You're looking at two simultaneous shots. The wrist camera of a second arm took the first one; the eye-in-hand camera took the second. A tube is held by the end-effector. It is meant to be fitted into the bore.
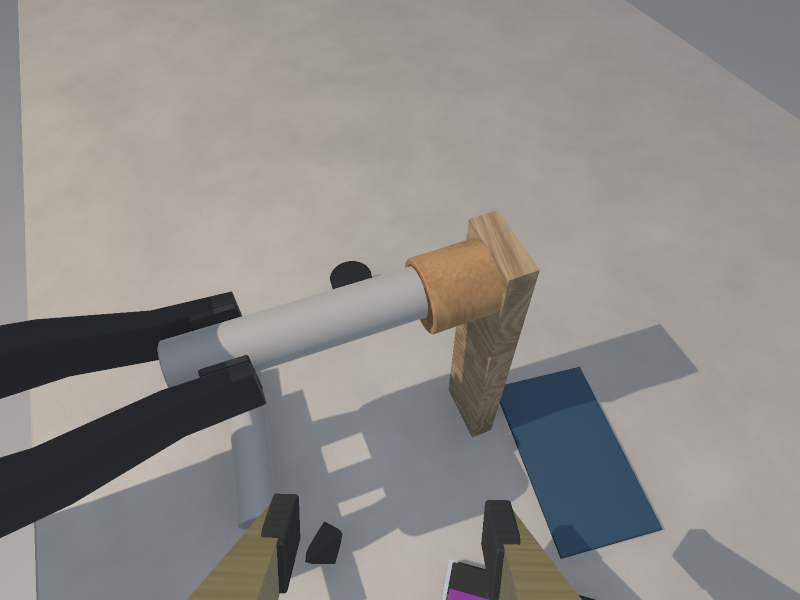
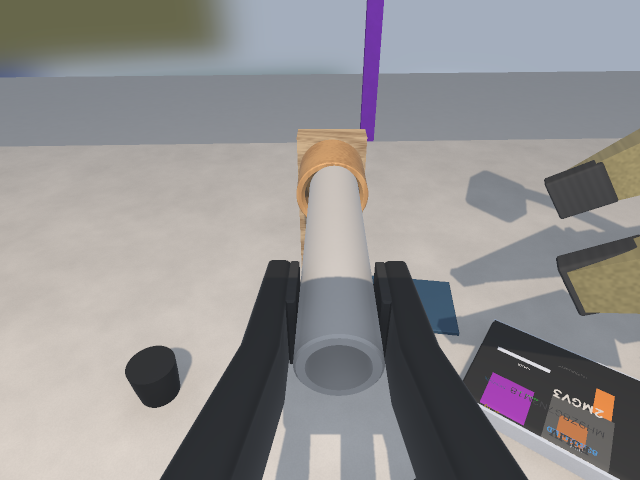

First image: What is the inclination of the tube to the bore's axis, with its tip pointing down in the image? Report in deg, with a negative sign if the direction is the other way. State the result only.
1.0

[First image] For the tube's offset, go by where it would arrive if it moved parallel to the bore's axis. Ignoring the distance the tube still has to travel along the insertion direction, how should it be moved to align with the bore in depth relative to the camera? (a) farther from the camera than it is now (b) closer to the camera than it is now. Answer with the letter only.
a

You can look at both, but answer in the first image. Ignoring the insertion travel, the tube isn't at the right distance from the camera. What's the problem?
It's too close to the camera.

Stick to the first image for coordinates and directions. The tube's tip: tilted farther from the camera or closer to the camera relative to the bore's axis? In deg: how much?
Farther, 0.8°
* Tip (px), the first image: (417, 292)
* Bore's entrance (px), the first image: (419, 296)
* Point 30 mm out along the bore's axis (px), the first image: (340, 322)
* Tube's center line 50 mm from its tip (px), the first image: (279, 334)
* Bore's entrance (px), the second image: (332, 196)
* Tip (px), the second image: (333, 188)
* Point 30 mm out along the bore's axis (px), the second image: (333, 237)
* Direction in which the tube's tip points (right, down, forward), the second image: [0.02, -0.54, 0.84]
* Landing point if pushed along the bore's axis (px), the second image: (333, 187)
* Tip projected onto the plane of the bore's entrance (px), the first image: (420, 291)

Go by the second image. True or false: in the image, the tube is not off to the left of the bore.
True

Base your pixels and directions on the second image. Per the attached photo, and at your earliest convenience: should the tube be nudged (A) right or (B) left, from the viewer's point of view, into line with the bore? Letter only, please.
B
